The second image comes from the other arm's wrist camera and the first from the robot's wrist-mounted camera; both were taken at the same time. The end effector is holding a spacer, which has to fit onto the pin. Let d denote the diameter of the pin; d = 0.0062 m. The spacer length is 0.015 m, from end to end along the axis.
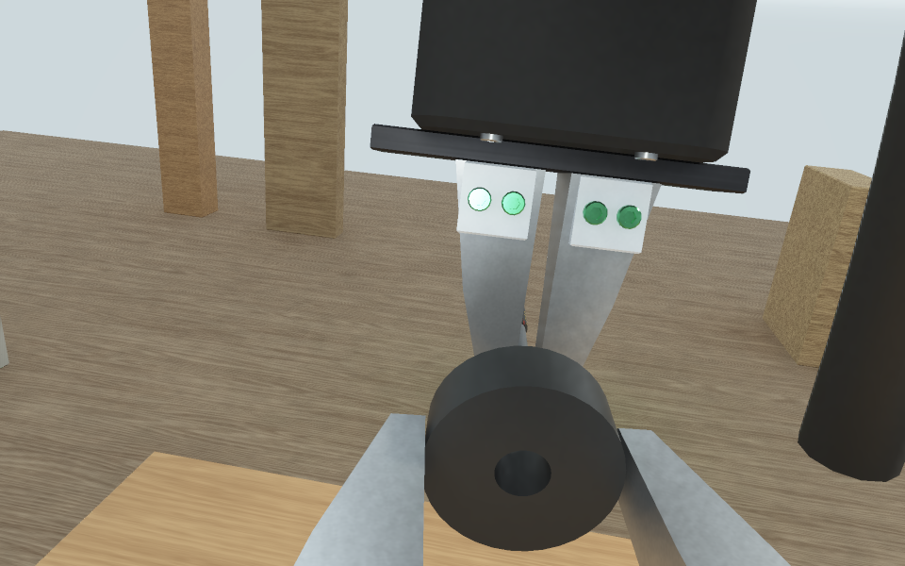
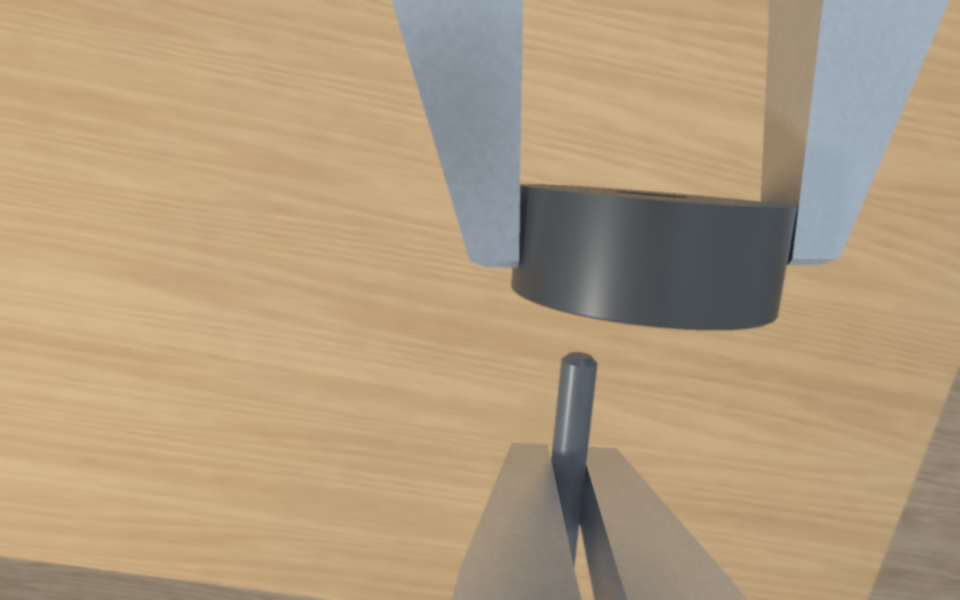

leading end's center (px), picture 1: (518, 425)
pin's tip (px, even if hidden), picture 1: (527, 442)
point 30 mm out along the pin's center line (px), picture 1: (537, 540)
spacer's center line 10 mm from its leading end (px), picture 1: (521, 456)
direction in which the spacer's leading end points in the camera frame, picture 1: [0.05, -0.38, 0.92]
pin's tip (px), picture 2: (580, 355)
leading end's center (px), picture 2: (638, 297)
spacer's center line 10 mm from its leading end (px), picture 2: (647, 229)
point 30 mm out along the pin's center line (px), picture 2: (599, 174)
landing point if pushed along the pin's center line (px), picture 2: (628, 382)
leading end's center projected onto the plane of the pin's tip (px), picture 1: (515, 391)
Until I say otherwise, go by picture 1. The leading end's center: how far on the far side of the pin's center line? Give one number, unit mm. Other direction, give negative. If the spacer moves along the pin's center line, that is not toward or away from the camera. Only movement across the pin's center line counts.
-14.0
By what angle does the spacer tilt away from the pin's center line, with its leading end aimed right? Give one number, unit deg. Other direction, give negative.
0
